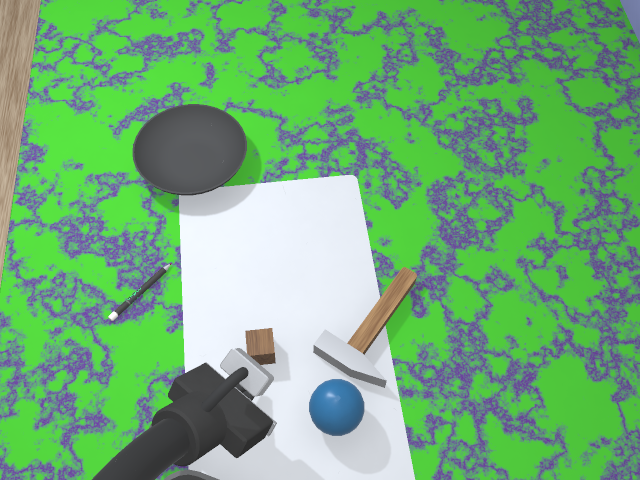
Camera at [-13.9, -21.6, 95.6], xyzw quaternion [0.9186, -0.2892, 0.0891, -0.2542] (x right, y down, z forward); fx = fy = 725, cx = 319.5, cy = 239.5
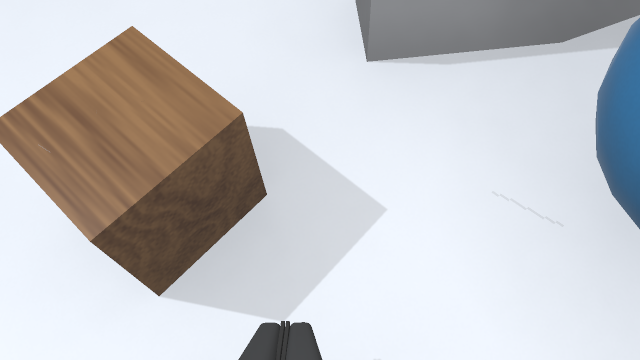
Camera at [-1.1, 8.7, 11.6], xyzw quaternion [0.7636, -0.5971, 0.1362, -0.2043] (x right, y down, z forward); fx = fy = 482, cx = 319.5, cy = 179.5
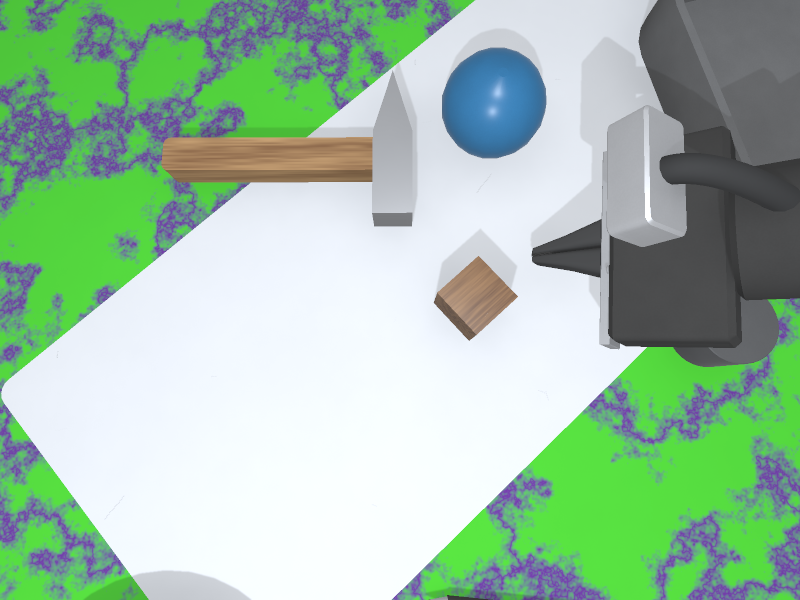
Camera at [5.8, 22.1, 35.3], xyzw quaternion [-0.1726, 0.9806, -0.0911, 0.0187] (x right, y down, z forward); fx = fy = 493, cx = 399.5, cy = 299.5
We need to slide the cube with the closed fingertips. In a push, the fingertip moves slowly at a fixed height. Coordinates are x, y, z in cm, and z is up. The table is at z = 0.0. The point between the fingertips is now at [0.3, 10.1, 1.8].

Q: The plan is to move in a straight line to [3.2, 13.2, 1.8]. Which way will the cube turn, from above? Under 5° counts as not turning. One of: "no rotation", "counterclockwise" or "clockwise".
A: counterclockwise

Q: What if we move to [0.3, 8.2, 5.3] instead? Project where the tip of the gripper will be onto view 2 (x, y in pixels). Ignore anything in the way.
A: [399, 331]

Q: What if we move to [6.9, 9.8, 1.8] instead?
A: [368, 88]
